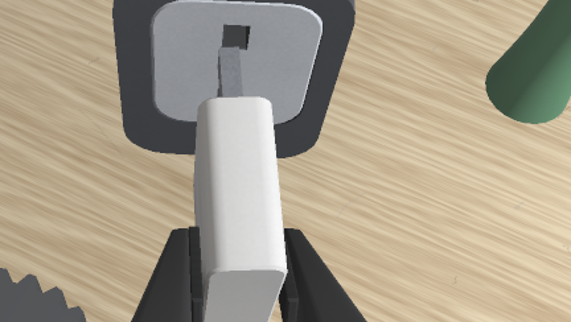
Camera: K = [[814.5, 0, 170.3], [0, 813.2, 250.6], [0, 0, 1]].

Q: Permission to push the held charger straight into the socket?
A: No. Swing the held charger's tail end 5° left, pivoting on its tip. Move the held charger 1 mm right and 1 mm closer to the camera. Then slide it straight in.
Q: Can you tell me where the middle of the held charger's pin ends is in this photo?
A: (224,85)
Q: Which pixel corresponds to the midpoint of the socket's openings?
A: (231,70)
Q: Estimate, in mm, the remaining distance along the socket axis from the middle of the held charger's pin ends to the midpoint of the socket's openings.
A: 3 mm
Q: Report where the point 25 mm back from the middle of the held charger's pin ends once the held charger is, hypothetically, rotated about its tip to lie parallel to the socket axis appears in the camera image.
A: (220,187)
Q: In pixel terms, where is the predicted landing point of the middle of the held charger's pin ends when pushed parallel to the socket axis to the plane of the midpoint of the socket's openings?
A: (225,73)
